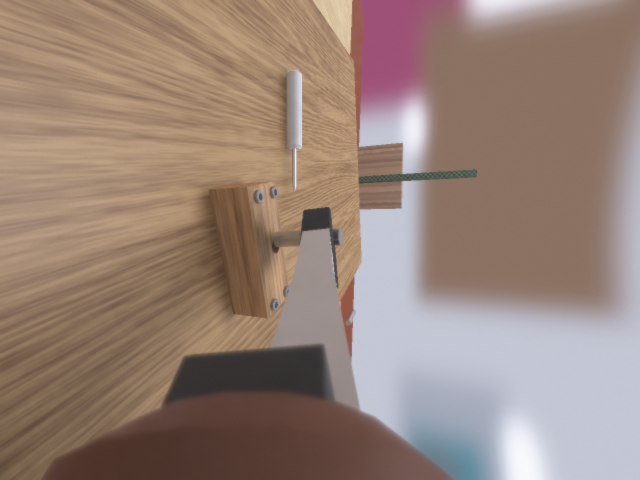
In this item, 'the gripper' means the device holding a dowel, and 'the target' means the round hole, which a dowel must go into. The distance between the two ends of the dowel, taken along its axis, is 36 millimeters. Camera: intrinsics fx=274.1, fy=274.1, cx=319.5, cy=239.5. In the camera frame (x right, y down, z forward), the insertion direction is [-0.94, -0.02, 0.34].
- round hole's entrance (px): (276, 245)

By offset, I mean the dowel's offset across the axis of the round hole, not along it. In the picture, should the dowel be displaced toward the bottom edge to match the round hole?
Yes
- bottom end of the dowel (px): (277, 239)
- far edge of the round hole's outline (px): (279, 245)

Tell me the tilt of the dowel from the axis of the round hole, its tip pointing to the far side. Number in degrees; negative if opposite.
+2.6
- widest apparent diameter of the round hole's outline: 15 px
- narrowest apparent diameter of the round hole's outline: 7 px

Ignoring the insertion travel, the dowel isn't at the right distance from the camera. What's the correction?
Move it farther from the camera.

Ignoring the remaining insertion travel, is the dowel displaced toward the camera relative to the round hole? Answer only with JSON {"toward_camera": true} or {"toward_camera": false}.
{"toward_camera": true}
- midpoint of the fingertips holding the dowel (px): (320, 231)
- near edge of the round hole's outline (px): (272, 245)
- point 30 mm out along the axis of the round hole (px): (327, 247)
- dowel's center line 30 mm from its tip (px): (329, 237)

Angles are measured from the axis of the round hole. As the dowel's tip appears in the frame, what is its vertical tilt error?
Tip tilted down

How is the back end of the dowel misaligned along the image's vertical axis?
Tilted up
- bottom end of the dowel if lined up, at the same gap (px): (280, 245)
